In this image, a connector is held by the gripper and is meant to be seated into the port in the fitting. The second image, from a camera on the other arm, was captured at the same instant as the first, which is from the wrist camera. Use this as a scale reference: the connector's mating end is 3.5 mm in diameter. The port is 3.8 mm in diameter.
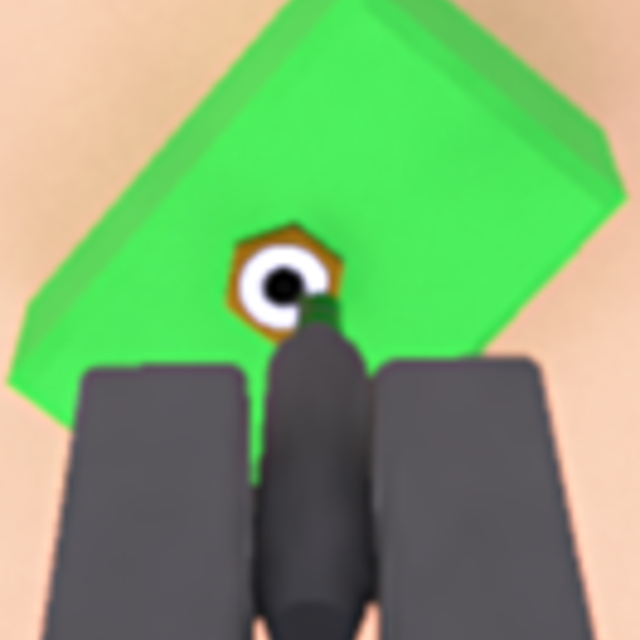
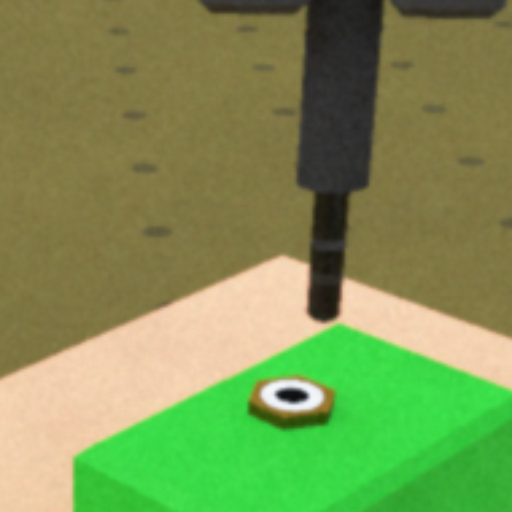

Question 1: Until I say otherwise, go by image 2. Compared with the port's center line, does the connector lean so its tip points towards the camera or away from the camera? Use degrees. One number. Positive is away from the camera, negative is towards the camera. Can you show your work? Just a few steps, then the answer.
If it were straight, the connector would be seen about 65° from end-on
It's seen about 70° from end-on
Its rear end leans 70 - 65 = 5° away from the camera, so its tip points towards the camera
Final answer: -5
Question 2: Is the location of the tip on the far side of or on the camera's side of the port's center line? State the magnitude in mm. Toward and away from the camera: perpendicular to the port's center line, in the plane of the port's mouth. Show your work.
Image 2: tip at (322, 318), port at (292, 395)
Image 1: tip at (318, 309), port at (284, 287)
Let g be the gap along the axis, d the offset away from image 2's camera, and s the offset to the right in image 2
s ≈ 2.5 mm
In image 2 it looks 8.0 mm out along the axis: 0.88 g + 0.47 d = 8.0
In image 1 it looks 1.6 mm out along the axis: 0.39 g - 0.92 d + 0.03 s = 1.6
Solving: g = 8.1 mm, d = 1.8 mm
Final answer: far side, 1.8 mm
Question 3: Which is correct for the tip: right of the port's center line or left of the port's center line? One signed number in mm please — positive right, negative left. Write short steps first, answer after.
Tip at (322, 318), port at (292, 395)
Gap along the axis ≈ 8.1 mm
Pushed straight in, it lands at (316, 389)
Its miss has a component of 23.8 px right
Scale that way ≈ 9.58 px/mm
Offset = 23.8 / 9.58 = 2.5 mm
Final answer: +2.5
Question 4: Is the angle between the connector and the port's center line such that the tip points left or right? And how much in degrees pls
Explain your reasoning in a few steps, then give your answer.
Tip at (322, 318)
30 mm back along its center line: (344, 11)
If it were straight, that would be at (349, 18)
The difference has a component of 5.4 px left
At about 10.98 px/mm, that's 5.4 / 10.98 = 0.5 mm
Its rear end leans asin(0.5 / 30) = 1° that way, so its tip points right
Final answer: right, 1°
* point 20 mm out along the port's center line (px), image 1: (281, 402)
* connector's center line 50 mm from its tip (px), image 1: (312, 618)
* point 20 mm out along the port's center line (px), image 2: (306, 213)
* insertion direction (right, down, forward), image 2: [0.01, 0.82, 0.57]
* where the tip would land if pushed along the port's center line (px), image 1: (318, 266)
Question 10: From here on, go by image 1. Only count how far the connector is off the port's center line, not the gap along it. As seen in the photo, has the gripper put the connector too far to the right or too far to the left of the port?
It has put it too far to the right.
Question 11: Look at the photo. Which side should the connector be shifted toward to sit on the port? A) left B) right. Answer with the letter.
A
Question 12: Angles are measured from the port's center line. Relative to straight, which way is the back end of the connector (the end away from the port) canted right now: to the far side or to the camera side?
Camera side
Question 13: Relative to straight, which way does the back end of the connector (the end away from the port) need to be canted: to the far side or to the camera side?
Far side
